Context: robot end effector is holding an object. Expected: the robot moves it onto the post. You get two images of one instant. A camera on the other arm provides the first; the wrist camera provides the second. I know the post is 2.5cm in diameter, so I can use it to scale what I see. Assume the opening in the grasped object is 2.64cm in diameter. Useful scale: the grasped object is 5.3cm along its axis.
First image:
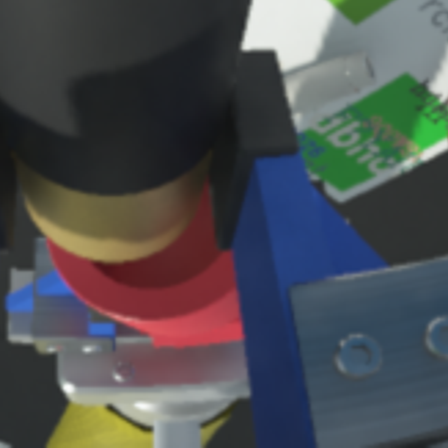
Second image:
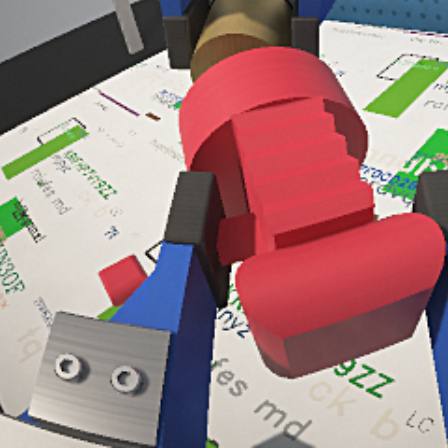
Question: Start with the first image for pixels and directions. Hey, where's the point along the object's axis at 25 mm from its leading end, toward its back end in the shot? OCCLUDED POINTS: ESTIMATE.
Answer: [194, 247]
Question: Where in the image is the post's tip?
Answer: [112, 178]
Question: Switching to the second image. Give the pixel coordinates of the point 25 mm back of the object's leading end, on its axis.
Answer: [296, 204]
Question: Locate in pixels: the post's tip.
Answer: [240, 77]
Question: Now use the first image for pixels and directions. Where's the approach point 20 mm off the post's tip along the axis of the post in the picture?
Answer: [113, 226]
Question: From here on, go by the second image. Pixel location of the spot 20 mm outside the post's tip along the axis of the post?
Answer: [229, 135]
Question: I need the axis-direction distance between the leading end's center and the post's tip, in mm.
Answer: 13 mm
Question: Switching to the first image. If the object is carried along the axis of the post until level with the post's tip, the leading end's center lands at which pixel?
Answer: [158, 176]
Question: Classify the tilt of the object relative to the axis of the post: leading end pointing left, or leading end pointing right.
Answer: Left
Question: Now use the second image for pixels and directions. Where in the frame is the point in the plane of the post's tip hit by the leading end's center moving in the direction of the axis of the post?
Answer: [266, 78]
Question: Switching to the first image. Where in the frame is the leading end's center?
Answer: [155, 209]
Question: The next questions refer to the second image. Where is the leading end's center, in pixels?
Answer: [261, 115]
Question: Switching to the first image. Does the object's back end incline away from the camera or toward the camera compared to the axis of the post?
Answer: Away
